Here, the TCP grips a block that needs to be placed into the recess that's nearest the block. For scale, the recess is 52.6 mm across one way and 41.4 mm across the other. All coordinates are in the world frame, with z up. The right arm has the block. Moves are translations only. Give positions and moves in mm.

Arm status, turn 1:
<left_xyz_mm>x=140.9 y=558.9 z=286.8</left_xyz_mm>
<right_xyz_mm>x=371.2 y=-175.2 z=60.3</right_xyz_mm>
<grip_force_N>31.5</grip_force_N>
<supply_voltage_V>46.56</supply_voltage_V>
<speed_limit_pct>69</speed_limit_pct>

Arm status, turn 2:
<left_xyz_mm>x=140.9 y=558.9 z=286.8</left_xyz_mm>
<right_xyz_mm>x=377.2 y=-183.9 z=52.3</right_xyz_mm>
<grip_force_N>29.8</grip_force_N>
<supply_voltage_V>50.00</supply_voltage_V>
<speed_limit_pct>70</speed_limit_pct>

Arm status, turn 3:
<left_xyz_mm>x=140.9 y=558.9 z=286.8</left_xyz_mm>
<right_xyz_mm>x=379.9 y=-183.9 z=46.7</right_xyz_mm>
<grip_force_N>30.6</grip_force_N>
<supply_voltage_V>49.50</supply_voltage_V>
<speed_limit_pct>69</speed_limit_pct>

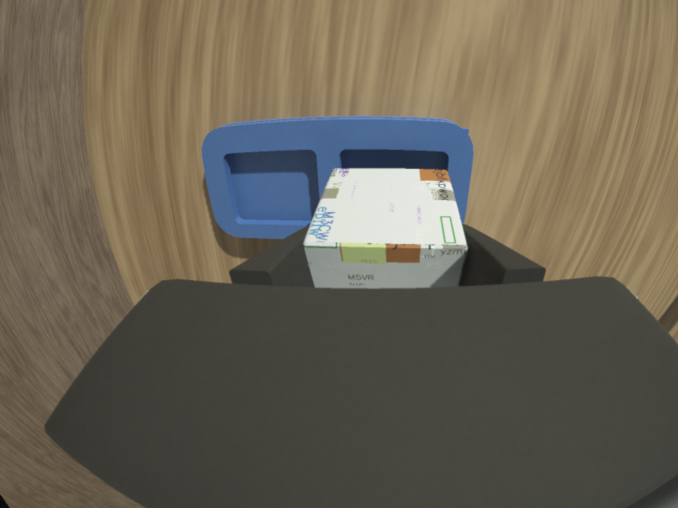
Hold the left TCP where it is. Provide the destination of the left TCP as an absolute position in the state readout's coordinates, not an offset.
x=140.9 y=558.9 z=286.8
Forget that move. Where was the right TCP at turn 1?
x=371.2 y=-175.2 z=60.3
